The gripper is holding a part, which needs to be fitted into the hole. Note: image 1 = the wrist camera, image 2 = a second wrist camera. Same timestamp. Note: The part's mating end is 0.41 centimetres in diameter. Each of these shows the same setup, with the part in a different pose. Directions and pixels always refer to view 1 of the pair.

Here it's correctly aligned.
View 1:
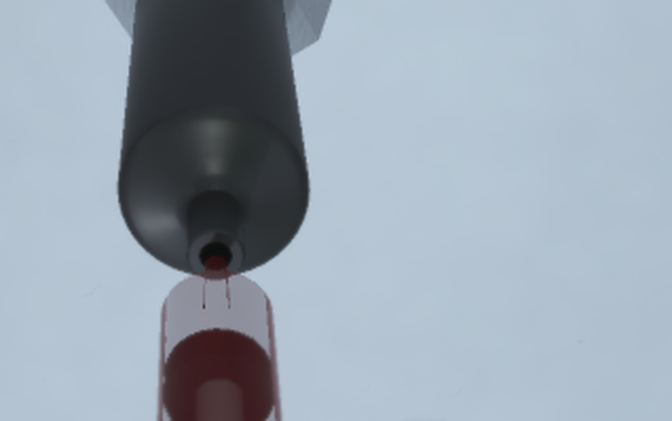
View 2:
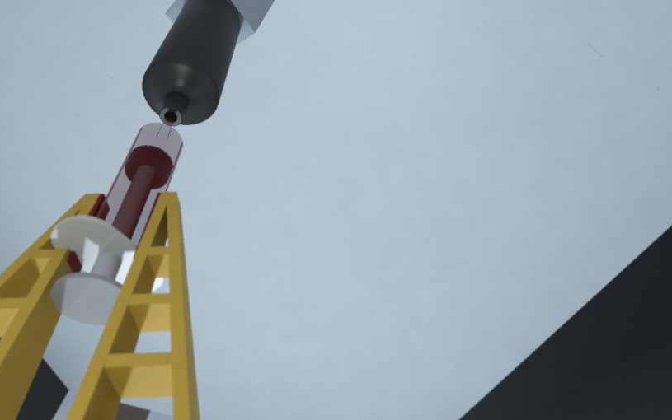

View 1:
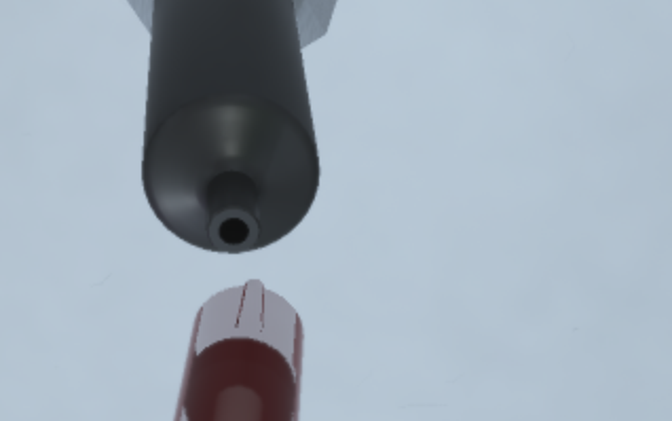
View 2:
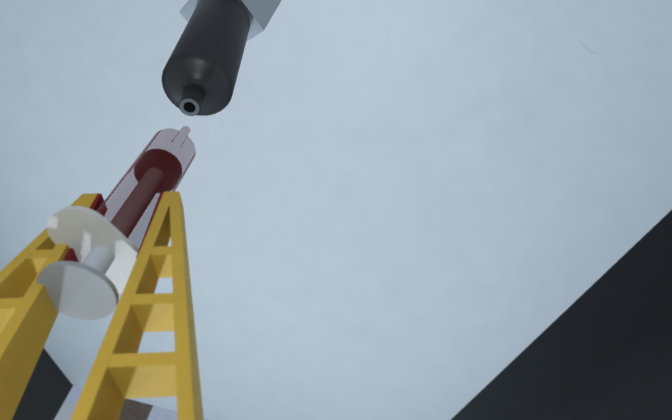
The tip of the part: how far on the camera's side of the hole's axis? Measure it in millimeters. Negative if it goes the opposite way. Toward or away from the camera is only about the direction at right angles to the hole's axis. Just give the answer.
1.2

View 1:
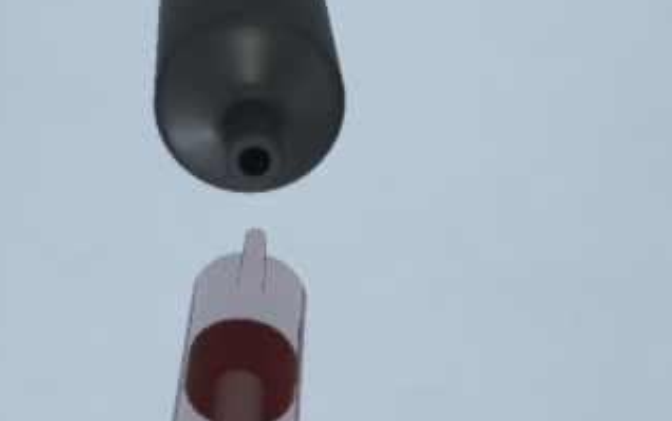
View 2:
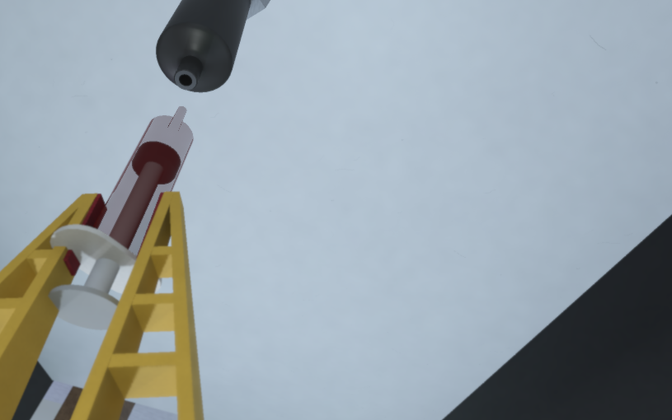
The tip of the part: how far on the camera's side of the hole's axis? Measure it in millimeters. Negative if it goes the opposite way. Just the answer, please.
-6.6

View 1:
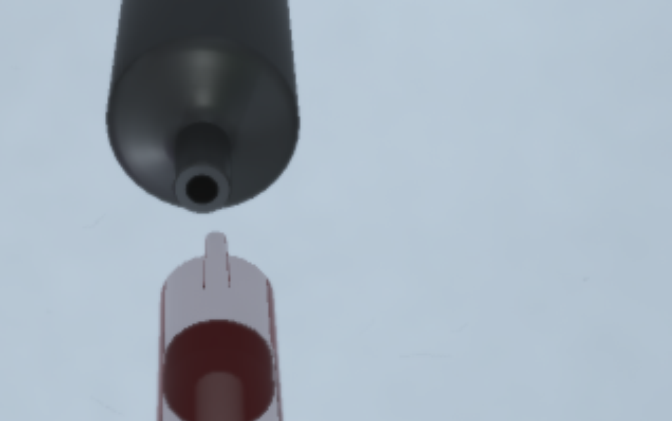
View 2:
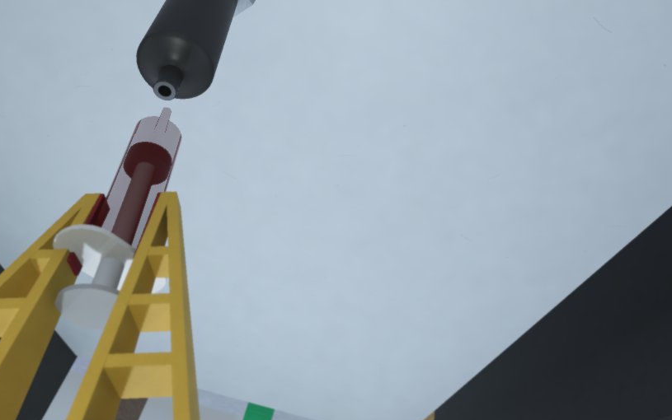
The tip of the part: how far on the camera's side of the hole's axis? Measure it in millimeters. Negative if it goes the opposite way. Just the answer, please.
-3.6
